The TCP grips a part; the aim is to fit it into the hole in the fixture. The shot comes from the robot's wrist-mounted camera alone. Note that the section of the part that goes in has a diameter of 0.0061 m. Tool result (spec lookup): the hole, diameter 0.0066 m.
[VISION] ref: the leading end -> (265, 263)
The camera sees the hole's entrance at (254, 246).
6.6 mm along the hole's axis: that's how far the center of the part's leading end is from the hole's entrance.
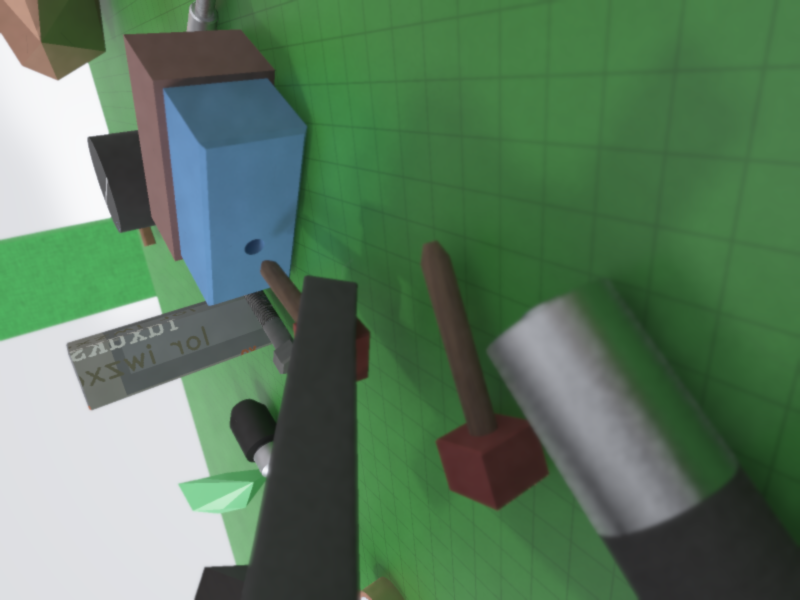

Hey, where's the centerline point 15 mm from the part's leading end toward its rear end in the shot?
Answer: (284, 288)
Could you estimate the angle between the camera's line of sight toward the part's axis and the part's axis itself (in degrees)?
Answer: 35
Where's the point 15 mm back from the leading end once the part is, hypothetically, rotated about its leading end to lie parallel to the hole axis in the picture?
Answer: (287, 298)
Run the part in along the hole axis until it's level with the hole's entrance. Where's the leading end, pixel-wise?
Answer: (256, 249)
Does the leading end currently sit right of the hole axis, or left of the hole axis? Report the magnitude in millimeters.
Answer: 0 mm
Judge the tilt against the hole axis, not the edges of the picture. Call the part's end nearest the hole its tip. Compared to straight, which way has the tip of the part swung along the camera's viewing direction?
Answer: Away from the camera
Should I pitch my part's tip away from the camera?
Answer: No.
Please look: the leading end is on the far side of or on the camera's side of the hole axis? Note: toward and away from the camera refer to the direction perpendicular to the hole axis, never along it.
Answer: far side
